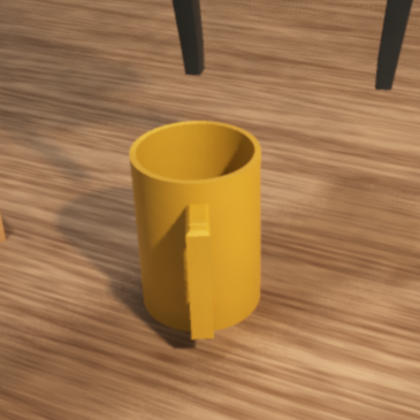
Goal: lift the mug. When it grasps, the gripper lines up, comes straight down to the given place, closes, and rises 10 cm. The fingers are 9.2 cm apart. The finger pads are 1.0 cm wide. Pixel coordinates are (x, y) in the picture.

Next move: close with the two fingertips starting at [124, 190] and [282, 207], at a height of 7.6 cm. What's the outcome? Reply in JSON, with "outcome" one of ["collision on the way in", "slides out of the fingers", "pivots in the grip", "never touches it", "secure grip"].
{"outcome": "secure grip"}
